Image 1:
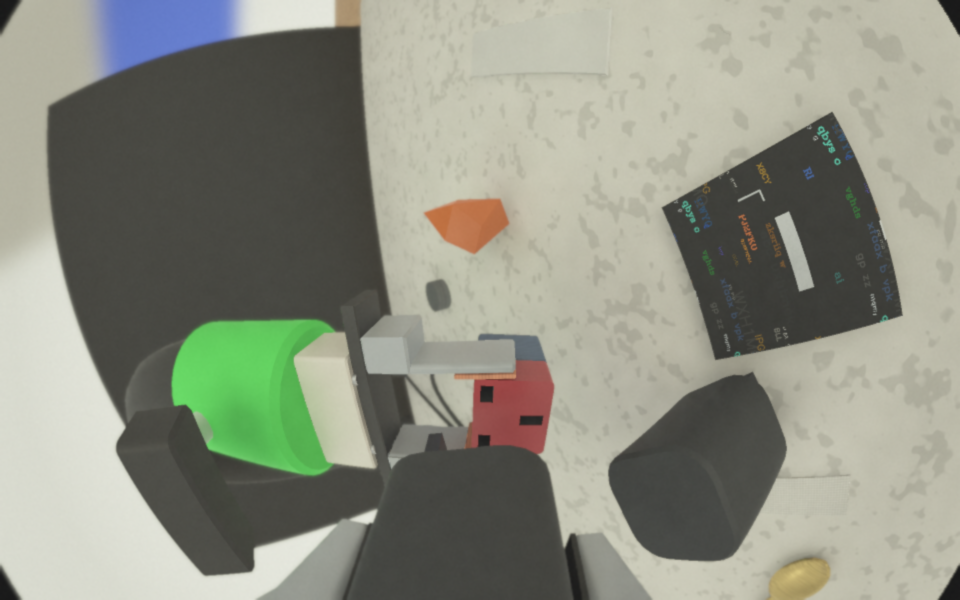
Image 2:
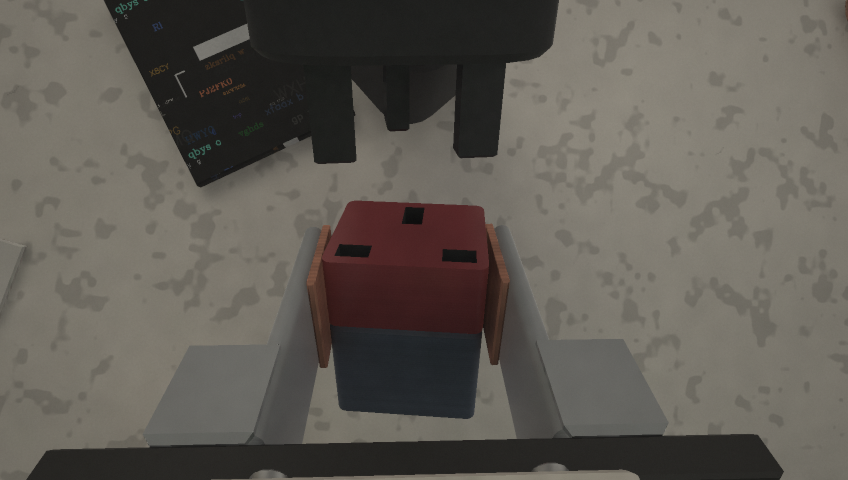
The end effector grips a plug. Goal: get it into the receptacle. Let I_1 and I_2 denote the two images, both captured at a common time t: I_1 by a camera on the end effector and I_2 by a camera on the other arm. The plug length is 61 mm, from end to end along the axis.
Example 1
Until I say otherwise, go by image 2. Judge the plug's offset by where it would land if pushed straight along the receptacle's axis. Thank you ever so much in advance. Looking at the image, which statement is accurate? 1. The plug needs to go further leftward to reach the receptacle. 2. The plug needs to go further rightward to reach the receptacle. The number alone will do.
2
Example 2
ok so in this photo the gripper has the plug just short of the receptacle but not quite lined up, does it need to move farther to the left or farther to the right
farther to the right
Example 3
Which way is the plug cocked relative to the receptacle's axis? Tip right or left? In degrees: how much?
0°
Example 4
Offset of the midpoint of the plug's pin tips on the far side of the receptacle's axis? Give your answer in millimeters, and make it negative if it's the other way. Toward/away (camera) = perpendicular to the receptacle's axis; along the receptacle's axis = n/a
-11.5
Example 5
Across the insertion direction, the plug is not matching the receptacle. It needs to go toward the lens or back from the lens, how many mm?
Back from the lens, 11.5 mm.
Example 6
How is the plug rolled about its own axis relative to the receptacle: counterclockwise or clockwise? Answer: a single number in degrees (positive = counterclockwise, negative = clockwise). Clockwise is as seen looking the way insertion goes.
12
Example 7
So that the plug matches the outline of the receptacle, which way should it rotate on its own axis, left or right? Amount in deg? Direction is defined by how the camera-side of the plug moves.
12° left
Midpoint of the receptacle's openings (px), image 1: (511, 420)
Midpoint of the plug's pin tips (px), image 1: (476, 464)
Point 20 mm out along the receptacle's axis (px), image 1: (514, 455)
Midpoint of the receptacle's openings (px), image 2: (410, 230)
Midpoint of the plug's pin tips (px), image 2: (400, 138)
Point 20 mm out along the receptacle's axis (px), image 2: (410, 144)
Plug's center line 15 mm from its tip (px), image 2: (399, 46)
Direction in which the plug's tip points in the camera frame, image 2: [-0.01, 0.86, 0.50]
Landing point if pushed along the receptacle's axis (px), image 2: (401, 258)
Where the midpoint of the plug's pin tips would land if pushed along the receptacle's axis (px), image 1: (479, 417)
